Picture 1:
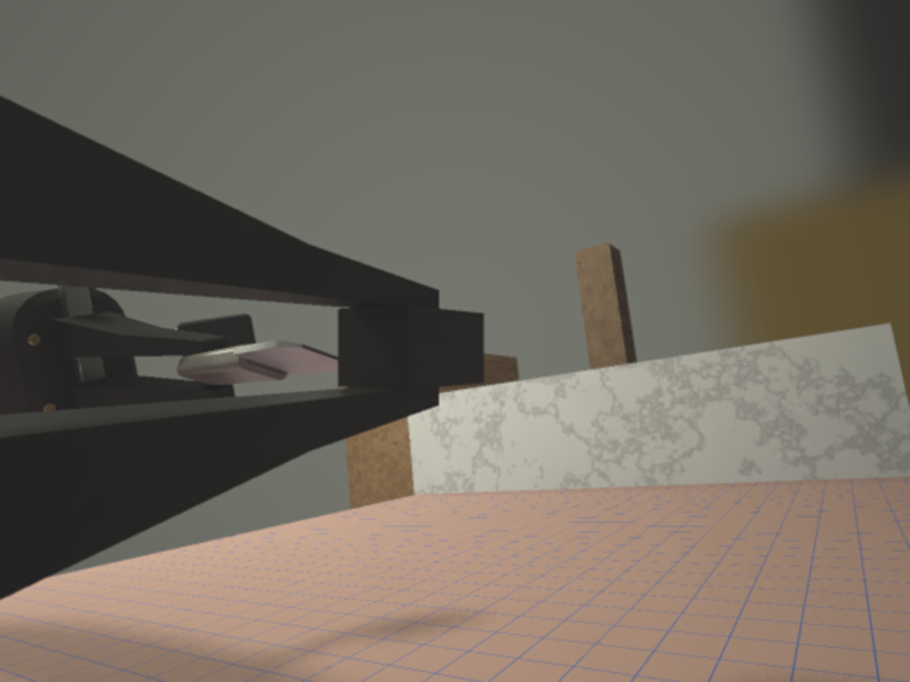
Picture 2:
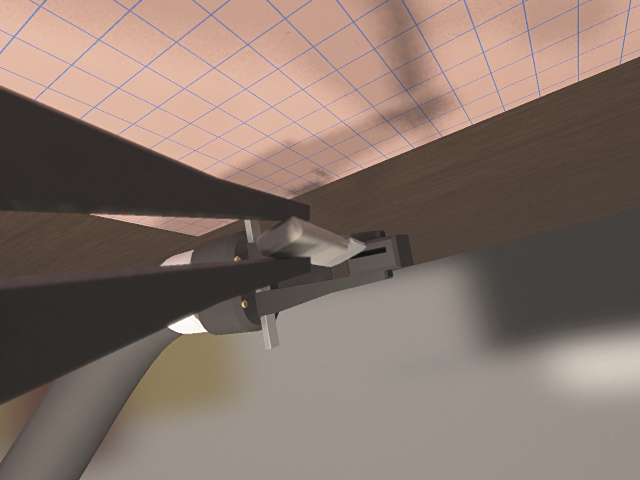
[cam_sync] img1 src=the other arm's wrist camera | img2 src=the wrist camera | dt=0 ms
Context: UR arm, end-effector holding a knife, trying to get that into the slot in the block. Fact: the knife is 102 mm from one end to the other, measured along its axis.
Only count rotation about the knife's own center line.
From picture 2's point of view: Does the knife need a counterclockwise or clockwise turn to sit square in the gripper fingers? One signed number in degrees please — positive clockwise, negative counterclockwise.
29
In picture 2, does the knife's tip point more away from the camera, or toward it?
away
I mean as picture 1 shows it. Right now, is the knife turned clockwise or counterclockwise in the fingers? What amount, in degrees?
29 deg clockwise
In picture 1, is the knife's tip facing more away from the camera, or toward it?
toward
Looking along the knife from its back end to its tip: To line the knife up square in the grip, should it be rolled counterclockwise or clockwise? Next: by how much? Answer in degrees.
29 deg clockwise
